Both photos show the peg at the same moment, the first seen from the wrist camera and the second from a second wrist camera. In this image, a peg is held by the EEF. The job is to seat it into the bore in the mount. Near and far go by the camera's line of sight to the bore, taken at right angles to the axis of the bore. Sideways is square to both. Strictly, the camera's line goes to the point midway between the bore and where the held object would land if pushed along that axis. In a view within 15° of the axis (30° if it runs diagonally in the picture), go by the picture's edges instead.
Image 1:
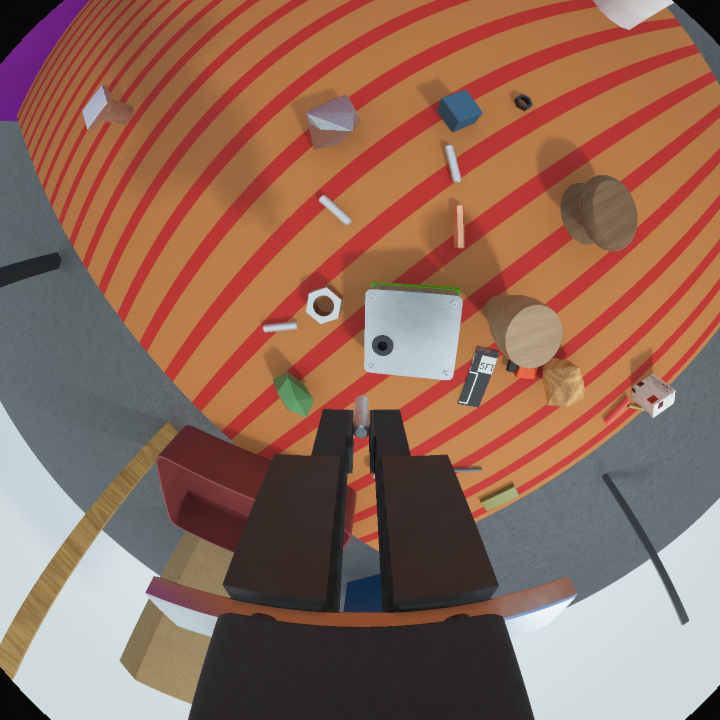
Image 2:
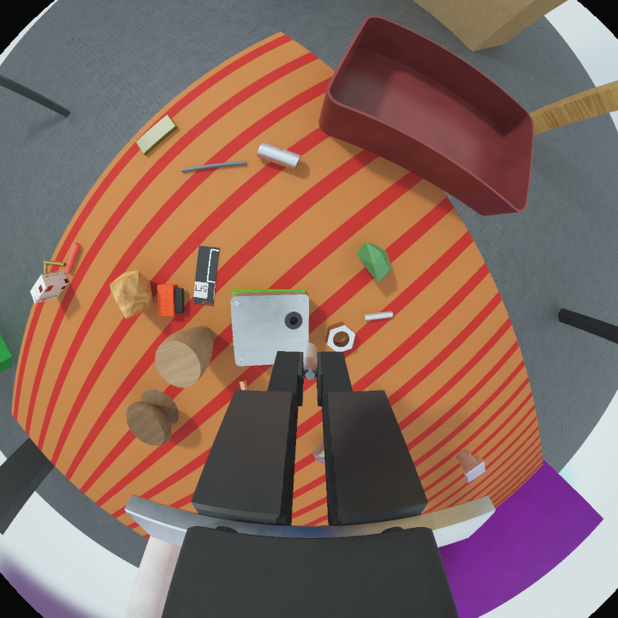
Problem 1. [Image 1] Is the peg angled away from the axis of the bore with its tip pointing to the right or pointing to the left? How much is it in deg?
Left, 9 deg
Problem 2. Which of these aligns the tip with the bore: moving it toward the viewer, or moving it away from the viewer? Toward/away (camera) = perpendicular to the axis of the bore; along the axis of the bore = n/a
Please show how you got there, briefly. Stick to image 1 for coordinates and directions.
Image 1: tip at (361, 400), bore at (382, 346)
Image 2: tip at (310, 347), bore at (293, 320)
Let g be the gap along the axis, d the offset away from image 1's camera, and s the offset to the right in image 1
s ≈ 1.5 mm
In image 1 it looks 29.4 mm out along the axis: 0.37 g + 0.93 d - 0.01 s = 29.4
In image 2 it looks 18.5 mm out along the axis: 0.29 g - 0.65 d - 0.7 s = 18.5
Solving: g = 73.1 mm, d = 2.5 mm
So: Toward
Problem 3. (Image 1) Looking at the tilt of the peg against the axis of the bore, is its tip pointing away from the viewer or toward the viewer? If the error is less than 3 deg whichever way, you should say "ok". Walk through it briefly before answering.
Tip at (361, 400)
30 mm back along its center line: (361, 431)
If it were straight, that would be at (346, 436)
The difference has a component of 8.7 px toward the viewer
At about 1.83 px/mm, that's 8.7 / 1.83 = 4.8 mm
Its back end leans asin(4.8 / 30) = 9° that way, so its tip points away from the viewer
So: Away
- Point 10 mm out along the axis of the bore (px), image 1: (380, 351)
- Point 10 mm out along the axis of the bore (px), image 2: (295, 324)
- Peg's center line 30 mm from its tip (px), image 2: (310, 374)
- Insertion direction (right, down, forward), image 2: [-0.23, -0.23, 0.95]
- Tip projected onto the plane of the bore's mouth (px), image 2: (293, 317)
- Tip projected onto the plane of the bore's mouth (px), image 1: (383, 350)
